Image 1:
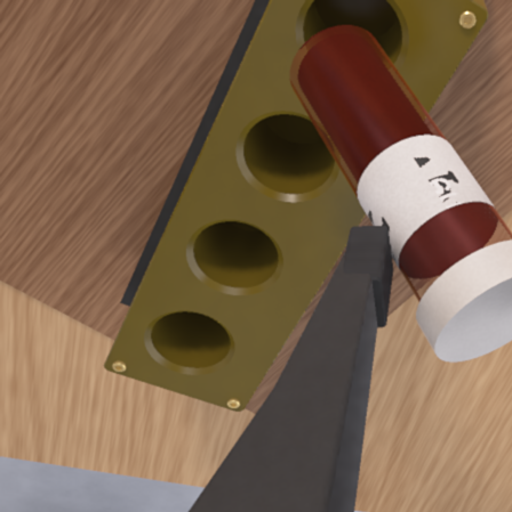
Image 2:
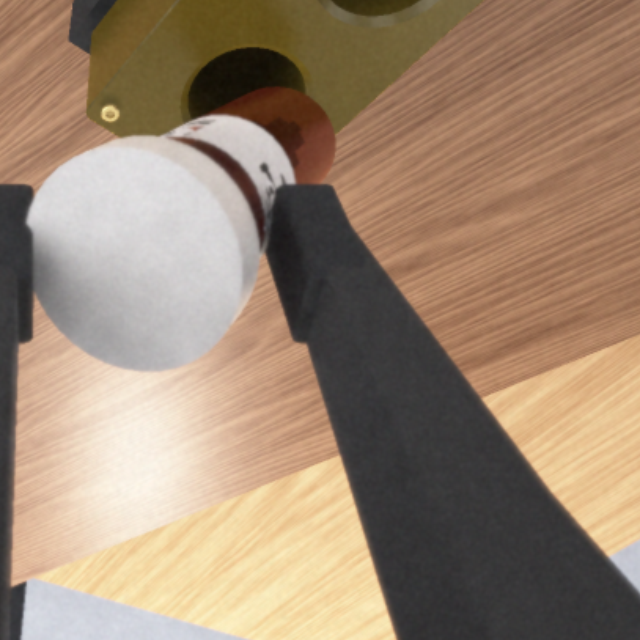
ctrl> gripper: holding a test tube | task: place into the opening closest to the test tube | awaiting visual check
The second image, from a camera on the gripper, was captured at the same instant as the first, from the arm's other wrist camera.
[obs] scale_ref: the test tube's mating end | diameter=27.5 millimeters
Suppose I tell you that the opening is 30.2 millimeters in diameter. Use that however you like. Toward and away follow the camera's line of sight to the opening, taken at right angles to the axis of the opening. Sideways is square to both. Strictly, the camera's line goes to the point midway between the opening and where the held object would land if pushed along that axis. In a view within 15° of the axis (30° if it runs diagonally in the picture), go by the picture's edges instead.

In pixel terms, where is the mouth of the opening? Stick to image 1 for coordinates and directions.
(352, 38)

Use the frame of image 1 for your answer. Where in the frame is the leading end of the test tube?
(334, 65)

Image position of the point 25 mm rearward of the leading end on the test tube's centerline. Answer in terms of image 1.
(372, 122)

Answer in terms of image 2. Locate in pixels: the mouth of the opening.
(247, 103)

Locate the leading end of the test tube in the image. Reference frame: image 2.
(276, 143)

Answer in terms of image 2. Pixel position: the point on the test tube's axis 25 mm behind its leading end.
(249, 164)

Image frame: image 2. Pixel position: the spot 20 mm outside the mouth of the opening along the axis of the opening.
(257, 146)

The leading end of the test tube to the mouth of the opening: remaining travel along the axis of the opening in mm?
19.7 mm

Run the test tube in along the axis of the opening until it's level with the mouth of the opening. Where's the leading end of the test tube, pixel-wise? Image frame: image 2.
(264, 100)

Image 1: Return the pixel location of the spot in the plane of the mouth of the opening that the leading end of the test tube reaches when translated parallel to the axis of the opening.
(338, 41)

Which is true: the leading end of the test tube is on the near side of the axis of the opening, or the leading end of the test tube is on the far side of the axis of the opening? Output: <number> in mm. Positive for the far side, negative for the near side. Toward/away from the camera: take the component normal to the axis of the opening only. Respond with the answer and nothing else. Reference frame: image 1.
2.0

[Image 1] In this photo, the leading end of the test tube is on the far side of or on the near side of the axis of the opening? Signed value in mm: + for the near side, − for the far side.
-2.0

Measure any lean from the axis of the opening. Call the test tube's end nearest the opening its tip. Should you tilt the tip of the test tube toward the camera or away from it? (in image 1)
away

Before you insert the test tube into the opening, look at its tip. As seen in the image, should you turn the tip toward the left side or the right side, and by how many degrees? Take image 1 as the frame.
The right side, 28.7 degrees

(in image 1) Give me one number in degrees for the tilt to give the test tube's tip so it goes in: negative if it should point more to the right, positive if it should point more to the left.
-28.7°
